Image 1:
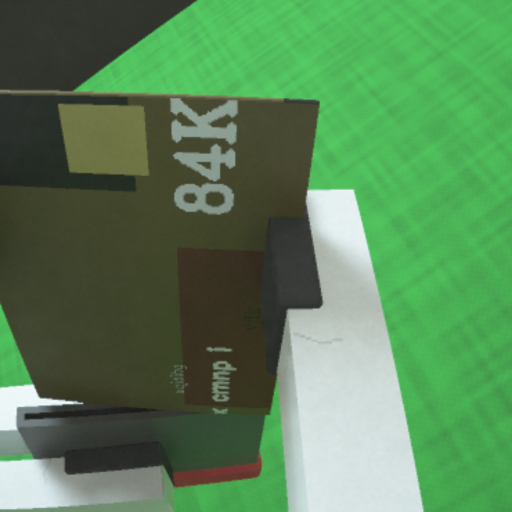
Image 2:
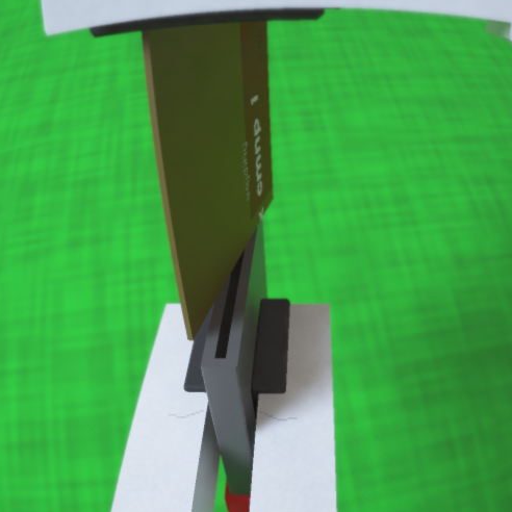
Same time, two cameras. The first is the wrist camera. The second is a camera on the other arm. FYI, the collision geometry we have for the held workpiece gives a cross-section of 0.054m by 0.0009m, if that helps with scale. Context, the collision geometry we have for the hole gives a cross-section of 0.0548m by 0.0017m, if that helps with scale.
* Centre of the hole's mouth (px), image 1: [140, 408]
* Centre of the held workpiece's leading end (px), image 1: [152, 407]
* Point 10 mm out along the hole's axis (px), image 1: [136, 388]
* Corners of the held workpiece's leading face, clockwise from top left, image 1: [45, 395], [263, 412], [263, 415], [44, 399]
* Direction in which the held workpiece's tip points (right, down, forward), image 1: [0.00, 0.74, 0.67]
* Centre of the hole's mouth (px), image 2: [238, 261]
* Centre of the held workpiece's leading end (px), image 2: [239, 253]
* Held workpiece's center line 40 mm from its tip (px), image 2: [224, 47]
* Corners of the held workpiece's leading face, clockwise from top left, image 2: [268, 201], [272, 201], [196, 336], [191, 335]
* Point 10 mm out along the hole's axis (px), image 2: [233, 215]
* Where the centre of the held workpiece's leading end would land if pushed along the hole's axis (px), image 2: [239, 254]
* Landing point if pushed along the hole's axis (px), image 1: [152, 407]
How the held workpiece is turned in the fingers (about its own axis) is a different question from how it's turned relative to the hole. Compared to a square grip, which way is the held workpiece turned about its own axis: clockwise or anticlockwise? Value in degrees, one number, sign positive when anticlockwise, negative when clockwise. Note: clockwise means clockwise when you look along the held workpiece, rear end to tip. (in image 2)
-4
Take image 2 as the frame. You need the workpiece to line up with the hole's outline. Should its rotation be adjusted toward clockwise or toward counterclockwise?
It should be adjusted toward counterclockwise.
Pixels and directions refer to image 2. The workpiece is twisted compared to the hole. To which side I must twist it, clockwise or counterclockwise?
Counterclockwise
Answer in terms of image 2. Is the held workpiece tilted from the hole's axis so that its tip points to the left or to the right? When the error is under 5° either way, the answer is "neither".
neither
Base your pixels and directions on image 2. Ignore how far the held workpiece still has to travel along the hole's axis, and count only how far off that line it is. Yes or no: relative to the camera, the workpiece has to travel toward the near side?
Yes
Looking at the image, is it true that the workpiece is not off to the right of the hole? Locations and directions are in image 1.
No
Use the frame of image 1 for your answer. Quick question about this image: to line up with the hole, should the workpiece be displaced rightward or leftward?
It should be displaced leftward.
